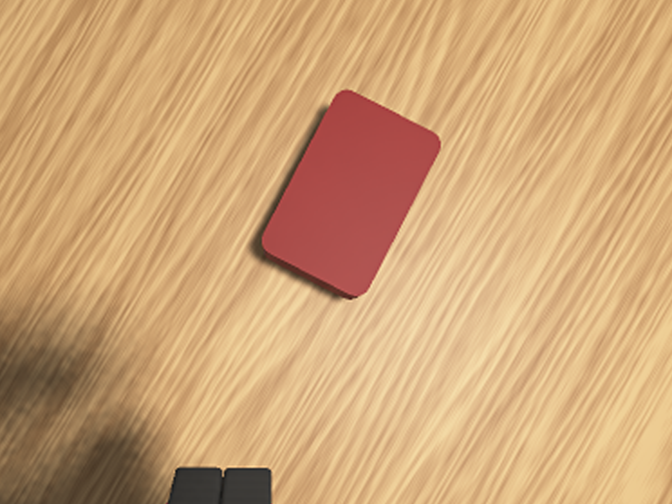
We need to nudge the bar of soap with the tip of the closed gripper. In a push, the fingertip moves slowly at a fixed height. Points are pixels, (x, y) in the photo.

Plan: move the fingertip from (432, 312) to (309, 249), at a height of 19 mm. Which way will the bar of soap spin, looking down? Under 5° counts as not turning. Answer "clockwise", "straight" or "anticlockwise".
clockwise
